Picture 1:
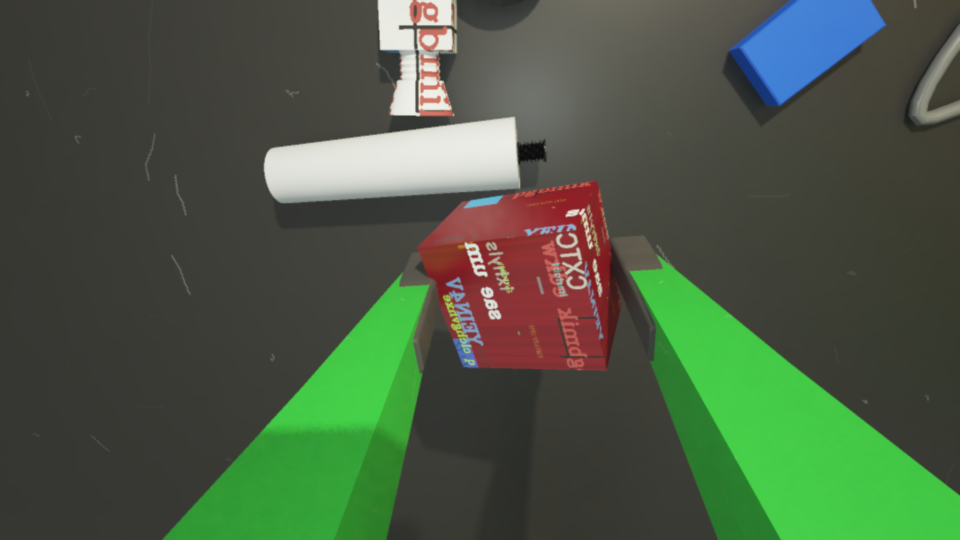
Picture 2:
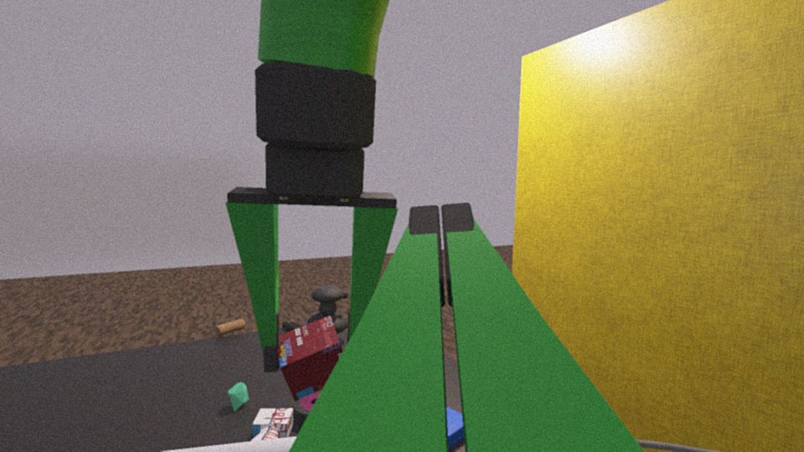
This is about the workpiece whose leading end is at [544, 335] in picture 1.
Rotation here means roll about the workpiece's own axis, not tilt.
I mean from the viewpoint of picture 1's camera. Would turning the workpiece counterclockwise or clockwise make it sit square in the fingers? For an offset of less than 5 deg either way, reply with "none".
Counterclockwise
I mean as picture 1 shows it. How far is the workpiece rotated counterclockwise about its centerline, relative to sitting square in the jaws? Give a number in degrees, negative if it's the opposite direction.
-19
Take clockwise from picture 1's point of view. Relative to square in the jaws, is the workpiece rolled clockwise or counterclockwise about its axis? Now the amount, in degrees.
19 deg clockwise
